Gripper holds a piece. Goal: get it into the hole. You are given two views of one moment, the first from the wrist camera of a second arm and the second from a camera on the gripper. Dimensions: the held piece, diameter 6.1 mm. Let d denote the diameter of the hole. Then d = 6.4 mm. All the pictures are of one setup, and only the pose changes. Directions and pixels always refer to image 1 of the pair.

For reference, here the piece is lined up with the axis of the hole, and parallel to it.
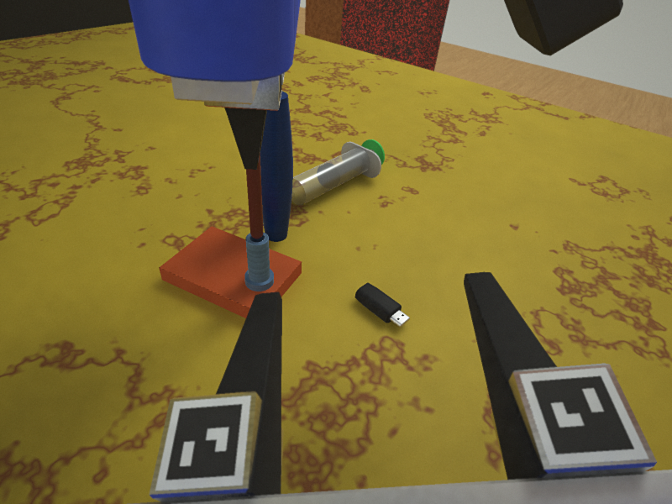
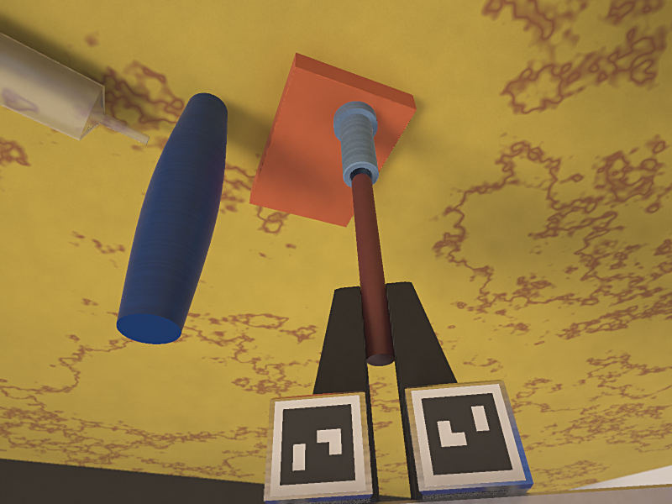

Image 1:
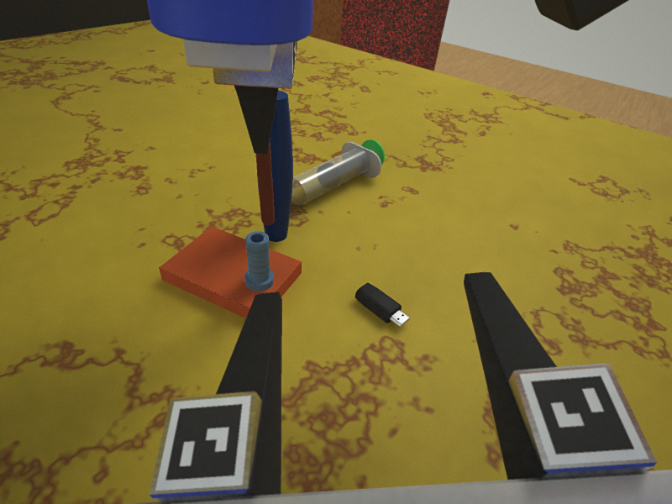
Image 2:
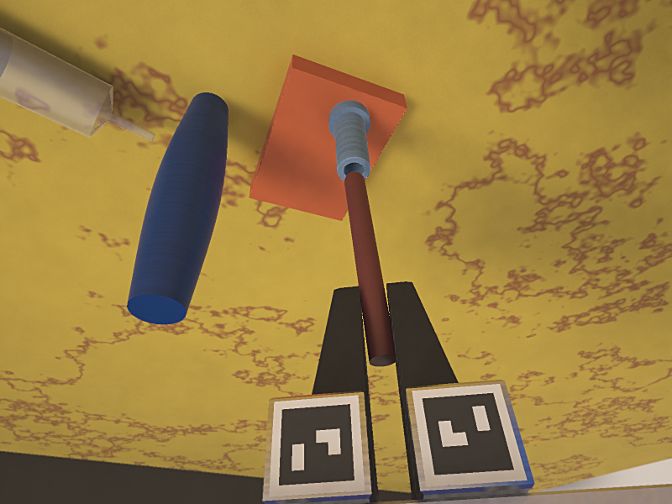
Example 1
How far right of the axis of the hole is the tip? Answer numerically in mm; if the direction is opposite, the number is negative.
5.5

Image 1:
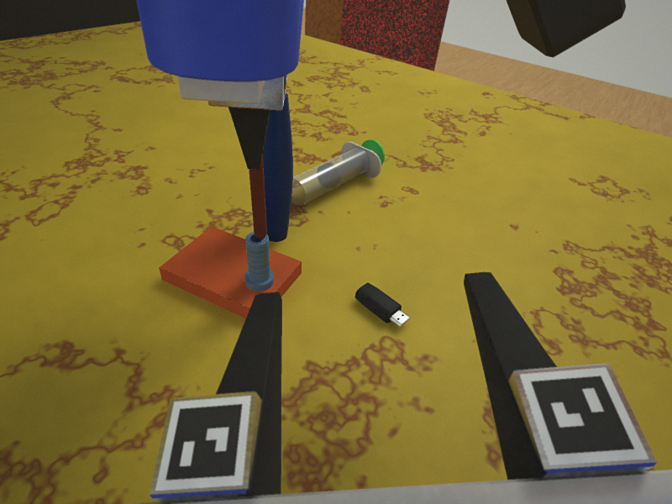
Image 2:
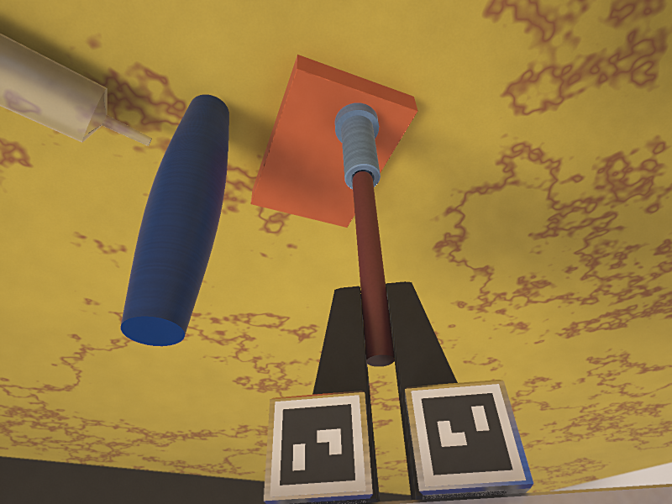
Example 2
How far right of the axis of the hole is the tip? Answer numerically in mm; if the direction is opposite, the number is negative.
1.7

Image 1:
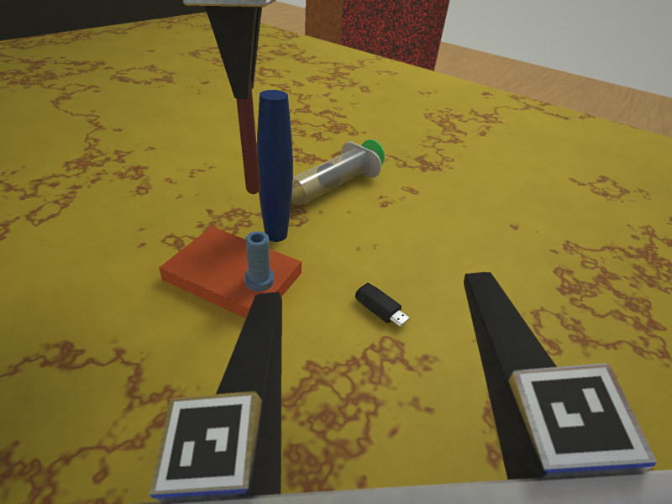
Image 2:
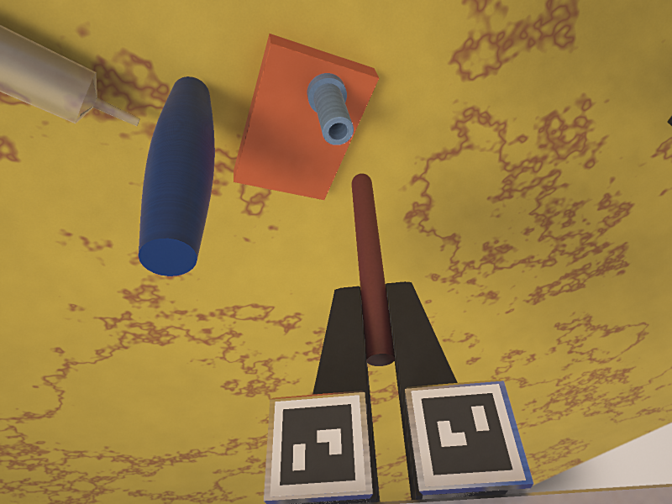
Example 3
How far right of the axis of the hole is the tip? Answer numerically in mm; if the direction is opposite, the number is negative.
-0.4

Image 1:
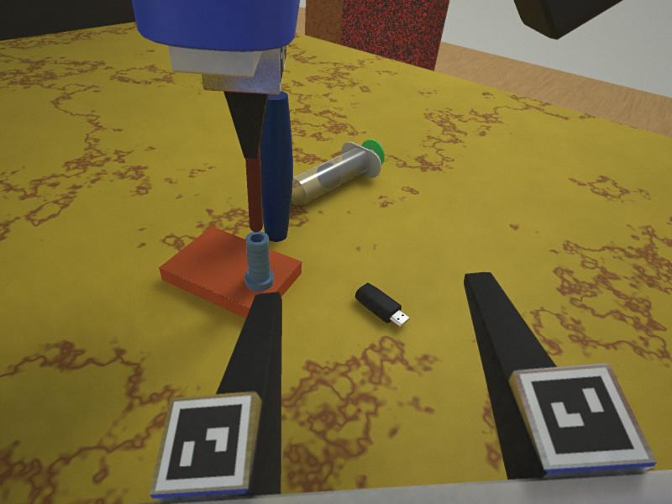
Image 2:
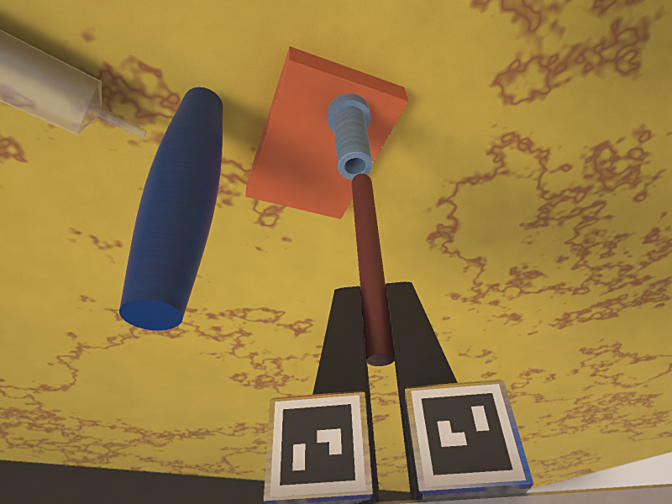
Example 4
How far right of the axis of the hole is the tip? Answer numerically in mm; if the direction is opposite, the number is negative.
-0.2
